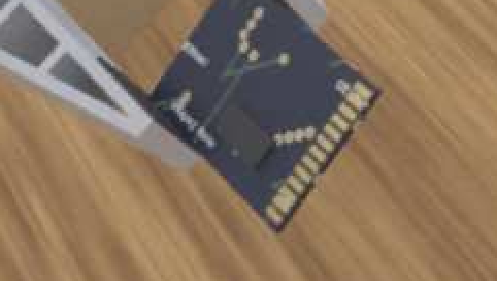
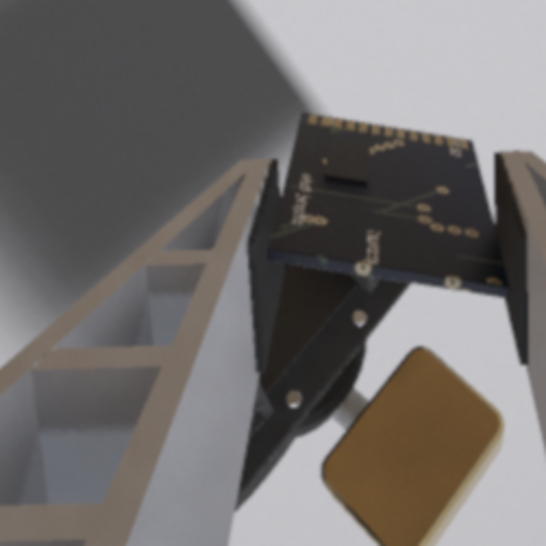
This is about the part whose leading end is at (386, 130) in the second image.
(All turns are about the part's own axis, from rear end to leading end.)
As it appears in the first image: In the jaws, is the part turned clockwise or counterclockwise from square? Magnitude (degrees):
counterclockwise, 12°
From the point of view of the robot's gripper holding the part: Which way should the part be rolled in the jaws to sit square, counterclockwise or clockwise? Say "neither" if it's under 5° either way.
counterclockwise
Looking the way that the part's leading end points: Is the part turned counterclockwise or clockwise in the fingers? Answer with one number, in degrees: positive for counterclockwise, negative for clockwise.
-12
